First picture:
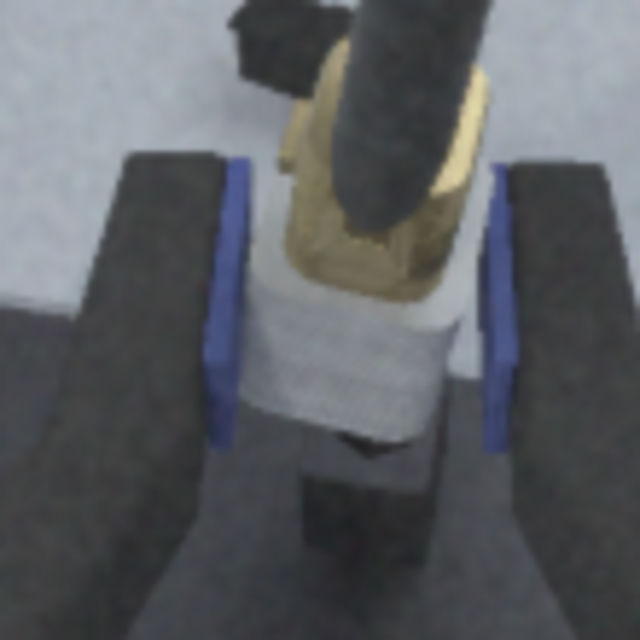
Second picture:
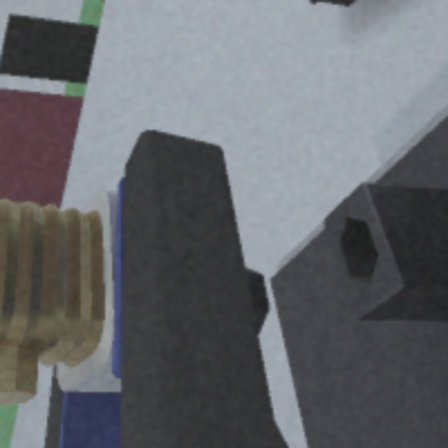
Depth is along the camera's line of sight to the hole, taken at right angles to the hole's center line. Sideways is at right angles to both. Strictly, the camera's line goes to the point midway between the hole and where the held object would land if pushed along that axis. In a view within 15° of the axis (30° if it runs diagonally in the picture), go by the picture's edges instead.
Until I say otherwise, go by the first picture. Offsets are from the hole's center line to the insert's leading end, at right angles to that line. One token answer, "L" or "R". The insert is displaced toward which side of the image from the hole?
L
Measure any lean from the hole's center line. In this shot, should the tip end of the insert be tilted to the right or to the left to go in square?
It should be tilted to the right.
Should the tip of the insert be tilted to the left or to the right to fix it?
The tip should be tilted to the right.
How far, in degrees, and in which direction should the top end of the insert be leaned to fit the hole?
8° to the left
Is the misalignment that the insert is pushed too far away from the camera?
No
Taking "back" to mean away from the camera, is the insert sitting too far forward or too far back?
too far forward
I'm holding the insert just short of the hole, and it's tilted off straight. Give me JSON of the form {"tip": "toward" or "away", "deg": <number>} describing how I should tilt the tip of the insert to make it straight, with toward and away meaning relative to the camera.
{"tip": "toward", "deg": 2}
